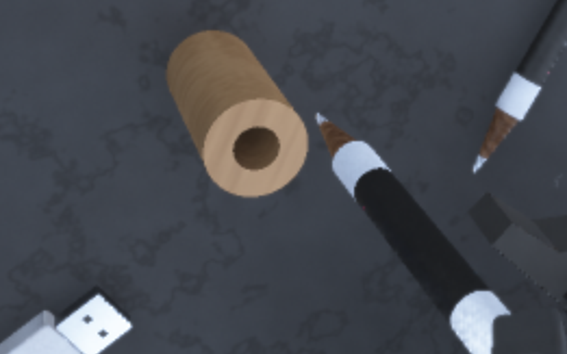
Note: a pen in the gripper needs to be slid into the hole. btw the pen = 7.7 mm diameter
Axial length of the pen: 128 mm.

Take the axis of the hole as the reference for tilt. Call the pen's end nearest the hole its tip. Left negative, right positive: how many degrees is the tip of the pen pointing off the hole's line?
-5°
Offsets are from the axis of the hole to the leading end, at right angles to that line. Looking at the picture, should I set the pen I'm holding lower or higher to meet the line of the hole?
lower
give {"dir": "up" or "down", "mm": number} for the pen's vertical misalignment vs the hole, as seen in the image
{"dir": "up", "mm": 5}
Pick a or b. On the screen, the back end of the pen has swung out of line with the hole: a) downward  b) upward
a
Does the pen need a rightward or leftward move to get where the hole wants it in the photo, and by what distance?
Leftward, 12 mm
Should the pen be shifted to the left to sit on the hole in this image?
Yes
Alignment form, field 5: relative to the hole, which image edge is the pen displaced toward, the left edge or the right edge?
Right edge
